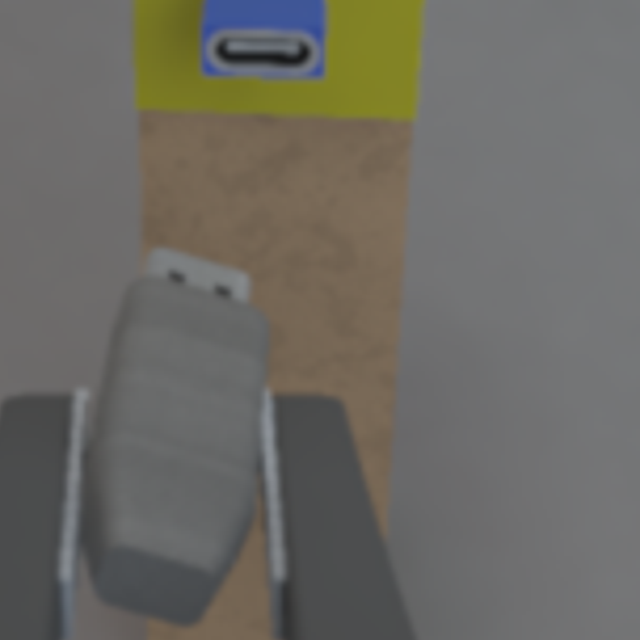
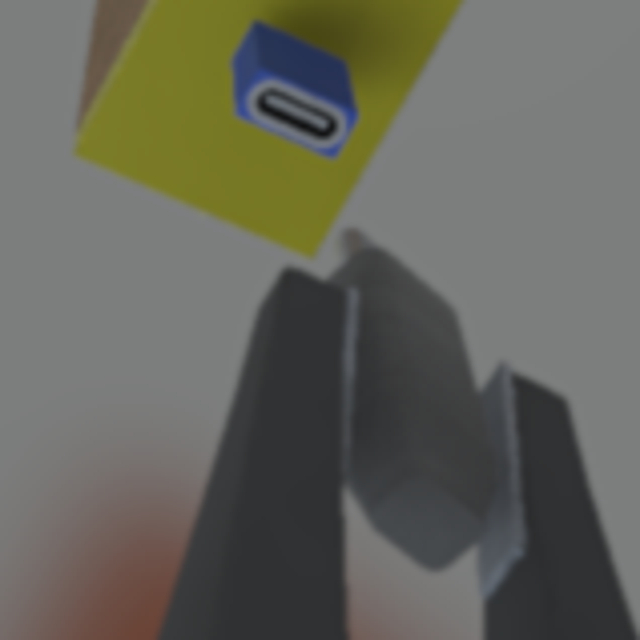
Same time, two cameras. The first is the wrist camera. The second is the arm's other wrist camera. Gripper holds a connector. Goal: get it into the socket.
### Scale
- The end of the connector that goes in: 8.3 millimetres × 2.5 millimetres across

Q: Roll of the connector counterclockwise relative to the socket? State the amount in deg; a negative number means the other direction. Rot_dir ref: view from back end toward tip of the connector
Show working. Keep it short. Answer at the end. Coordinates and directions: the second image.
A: Across its tip, its midline runs from (363, 270) to (385, 250)
Matched to the socket, that would run from (367, 272) to (381, 248)
So it's rolled about 17° clockwise
=> -17
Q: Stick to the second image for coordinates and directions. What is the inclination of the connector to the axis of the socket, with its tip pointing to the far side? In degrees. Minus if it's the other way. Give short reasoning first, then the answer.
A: If it were straight, the connector would be seen about 29° from end-on
It's seen about 32° from end-on
Its back end leans 32 - 29 = 3° to the far side, so its tip points to the near side
=> -3
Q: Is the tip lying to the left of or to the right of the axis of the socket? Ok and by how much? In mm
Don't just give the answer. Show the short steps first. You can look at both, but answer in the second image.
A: Tip at (374, 260), socket at (297, 114)
Gap along the axis ≈ 29.4 mm
Pushed straight in, it lands at (343, 114)
Its miss has a component of 45.3 px right
Scale that way ≈ 10.24 px/mm
Offset = 45.3 / 10.24 = 4.4 mm
=> 4.4 mm right
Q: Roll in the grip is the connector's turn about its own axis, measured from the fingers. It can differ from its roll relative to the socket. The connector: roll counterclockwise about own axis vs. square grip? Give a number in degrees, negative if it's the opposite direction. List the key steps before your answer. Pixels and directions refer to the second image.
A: Across its tip, its midline runs from (363, 270) to (385, 250)
Square in the fingers, that would run from (367, 272) to (381, 248)
So it's rolled about 17° clockwise
=> -17
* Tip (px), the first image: (198, 270)
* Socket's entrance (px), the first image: (263, 51)
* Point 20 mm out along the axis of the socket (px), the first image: (255, 180)
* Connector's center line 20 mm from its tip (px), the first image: (173, 450)
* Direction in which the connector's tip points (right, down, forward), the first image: [0.10, -0.40, 0.91]
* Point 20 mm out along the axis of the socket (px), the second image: (311, 208)
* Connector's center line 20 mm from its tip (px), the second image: (404, 410)
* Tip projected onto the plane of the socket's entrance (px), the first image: (218, 68)
